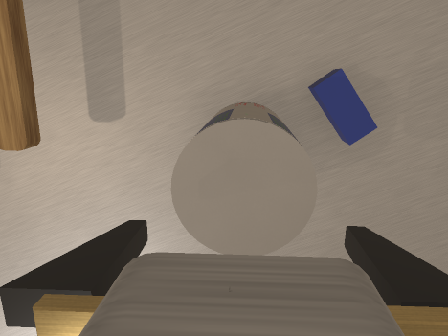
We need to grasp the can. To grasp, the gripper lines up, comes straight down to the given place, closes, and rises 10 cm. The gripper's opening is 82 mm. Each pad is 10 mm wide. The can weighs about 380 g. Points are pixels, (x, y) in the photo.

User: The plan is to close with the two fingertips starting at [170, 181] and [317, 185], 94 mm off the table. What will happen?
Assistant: It's held firmly, and lifts cleanly.
